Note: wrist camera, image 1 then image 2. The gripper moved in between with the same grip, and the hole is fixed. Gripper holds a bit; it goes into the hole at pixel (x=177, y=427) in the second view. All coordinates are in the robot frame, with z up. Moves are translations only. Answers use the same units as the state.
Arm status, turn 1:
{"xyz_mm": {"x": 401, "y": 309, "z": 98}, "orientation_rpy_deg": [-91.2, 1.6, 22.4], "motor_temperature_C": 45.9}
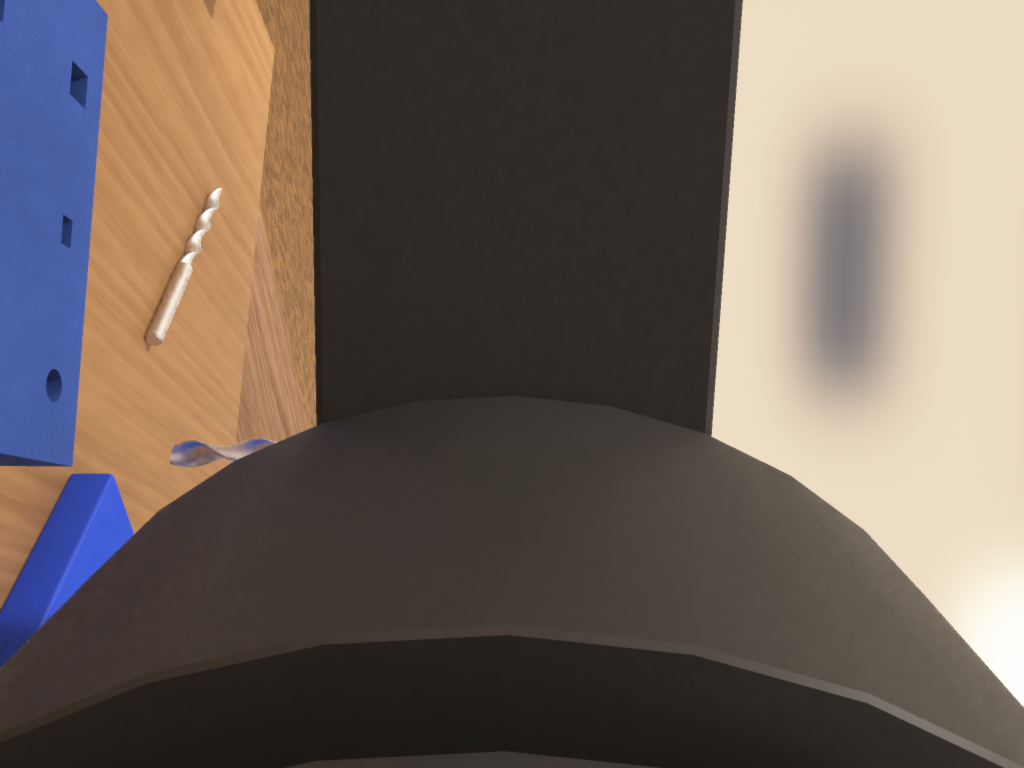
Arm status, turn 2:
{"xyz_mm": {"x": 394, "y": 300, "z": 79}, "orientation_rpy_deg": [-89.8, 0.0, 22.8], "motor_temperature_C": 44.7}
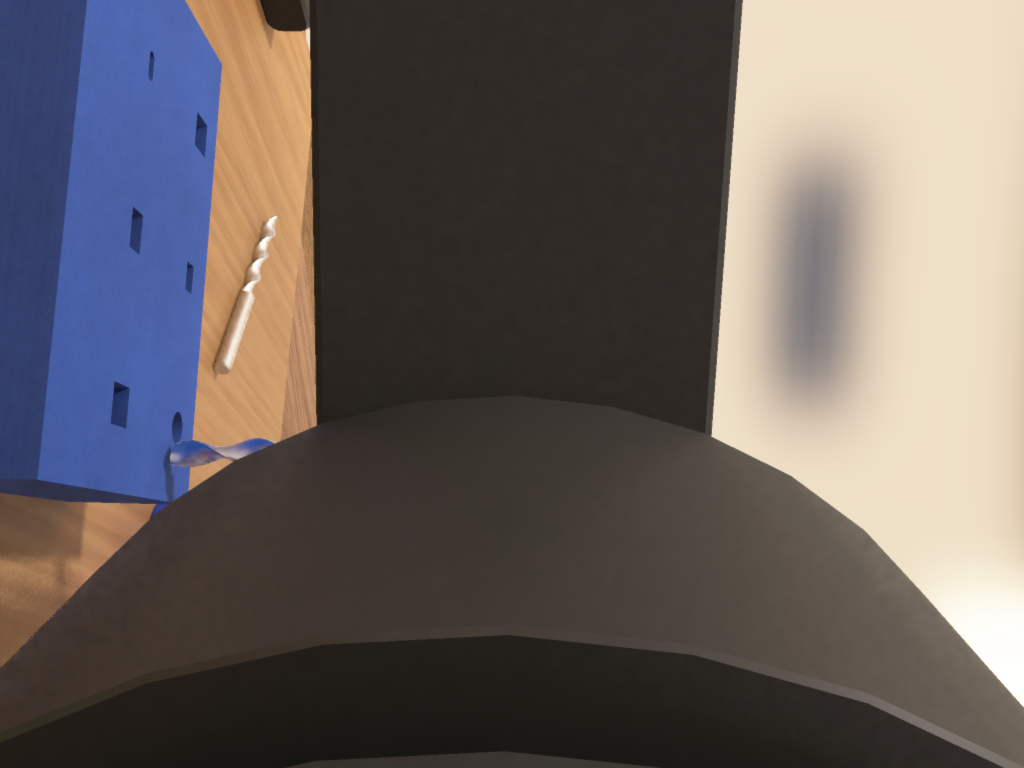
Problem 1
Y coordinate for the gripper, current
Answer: 300

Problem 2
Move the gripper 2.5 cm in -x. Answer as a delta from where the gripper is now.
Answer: {"x": -25, "y": 0, "z": 0}
